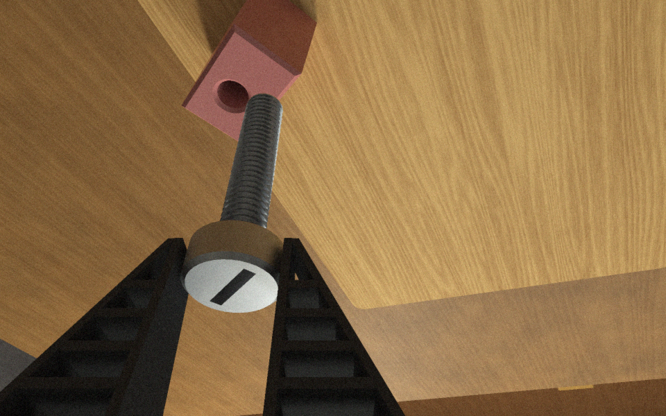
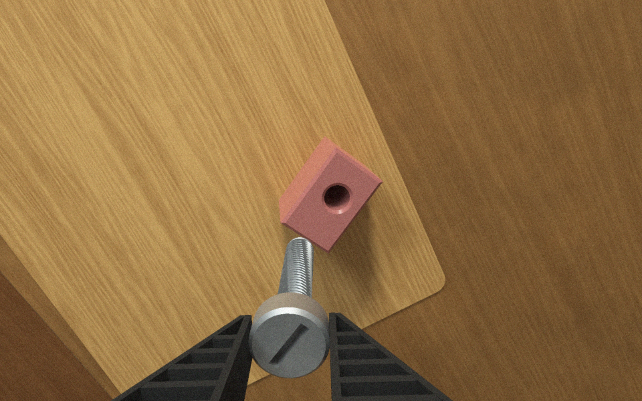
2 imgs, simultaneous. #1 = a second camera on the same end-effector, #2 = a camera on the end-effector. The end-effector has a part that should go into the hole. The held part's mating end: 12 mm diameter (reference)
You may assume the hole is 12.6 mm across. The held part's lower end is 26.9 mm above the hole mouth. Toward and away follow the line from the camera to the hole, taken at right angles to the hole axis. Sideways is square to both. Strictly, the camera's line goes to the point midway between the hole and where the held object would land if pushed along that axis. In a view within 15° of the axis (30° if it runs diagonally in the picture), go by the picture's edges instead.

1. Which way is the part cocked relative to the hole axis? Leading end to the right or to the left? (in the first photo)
Left

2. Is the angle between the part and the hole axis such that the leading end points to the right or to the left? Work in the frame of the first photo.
Left

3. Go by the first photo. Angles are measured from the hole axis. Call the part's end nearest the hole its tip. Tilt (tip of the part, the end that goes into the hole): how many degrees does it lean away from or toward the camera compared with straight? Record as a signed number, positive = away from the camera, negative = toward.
3°

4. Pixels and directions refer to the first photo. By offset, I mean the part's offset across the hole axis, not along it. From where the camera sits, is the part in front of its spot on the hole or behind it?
in front
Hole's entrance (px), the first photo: (231, 96)
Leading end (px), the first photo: (264, 108)
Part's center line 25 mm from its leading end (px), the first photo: (255, 156)
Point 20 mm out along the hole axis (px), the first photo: (217, 127)
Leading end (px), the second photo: (300, 249)
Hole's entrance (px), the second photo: (337, 198)
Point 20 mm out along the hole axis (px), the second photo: (344, 210)
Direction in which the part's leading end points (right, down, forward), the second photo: [0.00, -0.27, 0.96]
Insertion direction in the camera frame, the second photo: [-0.11, -0.26, 0.96]
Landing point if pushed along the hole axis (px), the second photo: (296, 229)
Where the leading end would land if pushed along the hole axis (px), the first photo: (280, 66)
